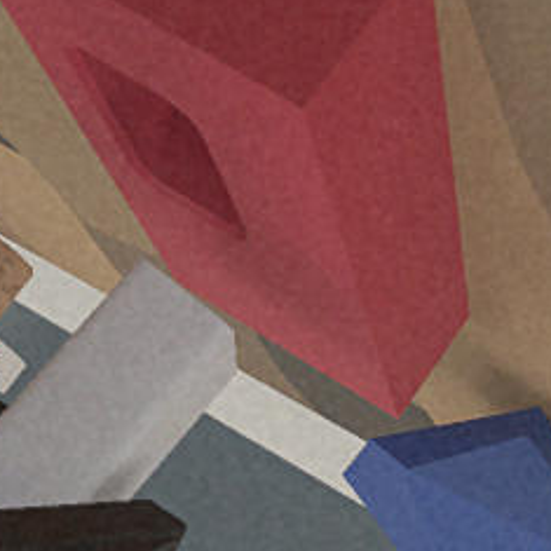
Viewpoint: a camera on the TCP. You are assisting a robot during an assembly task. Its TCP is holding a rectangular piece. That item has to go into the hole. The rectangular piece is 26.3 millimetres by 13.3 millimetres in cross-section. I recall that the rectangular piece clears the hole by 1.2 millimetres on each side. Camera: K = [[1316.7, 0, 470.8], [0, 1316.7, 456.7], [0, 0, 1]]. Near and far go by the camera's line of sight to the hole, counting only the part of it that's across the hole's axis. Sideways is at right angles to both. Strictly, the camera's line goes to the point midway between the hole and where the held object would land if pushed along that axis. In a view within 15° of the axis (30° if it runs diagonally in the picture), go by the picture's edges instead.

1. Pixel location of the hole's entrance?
(162, 151)
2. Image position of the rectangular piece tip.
(192, 319)
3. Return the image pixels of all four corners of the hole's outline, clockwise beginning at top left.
(62, 41), (187, 115), (247, 244), (143, 180)
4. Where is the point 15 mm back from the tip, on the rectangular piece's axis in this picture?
(109, 415)
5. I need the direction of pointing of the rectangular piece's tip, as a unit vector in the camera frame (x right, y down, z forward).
[0.60, -0.77, 0.20]
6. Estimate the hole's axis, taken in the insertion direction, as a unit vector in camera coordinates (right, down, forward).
[0.55, -0.81, 0.21]
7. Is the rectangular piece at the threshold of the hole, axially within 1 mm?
No
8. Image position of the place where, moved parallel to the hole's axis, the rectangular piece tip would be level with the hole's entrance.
(242, 252)
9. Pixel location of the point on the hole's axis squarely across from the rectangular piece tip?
(104, 224)
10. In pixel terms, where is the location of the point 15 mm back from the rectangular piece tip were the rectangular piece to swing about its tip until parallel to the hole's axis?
(116, 419)
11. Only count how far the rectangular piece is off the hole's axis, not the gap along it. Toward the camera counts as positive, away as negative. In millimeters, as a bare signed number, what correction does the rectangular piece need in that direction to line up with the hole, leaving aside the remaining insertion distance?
14.1
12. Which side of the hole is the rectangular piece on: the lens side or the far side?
the far side
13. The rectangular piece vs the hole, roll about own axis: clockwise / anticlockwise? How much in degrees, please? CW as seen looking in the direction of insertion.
14.3° clockwise
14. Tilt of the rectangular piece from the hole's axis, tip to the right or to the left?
Right
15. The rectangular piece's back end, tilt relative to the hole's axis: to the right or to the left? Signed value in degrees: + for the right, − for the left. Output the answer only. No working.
-3.6
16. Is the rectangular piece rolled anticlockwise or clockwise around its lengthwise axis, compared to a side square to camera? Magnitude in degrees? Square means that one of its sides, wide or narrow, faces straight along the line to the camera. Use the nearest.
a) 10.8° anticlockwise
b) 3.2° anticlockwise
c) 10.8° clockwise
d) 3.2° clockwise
a
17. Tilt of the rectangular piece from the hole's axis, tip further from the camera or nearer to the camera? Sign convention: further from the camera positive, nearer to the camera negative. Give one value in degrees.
-1.6
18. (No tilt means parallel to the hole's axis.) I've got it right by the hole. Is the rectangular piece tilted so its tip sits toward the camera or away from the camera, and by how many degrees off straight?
Tip toward the camera, 1.6°
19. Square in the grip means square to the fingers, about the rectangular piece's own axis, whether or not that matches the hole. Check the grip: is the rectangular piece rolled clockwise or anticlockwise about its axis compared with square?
Clockwise
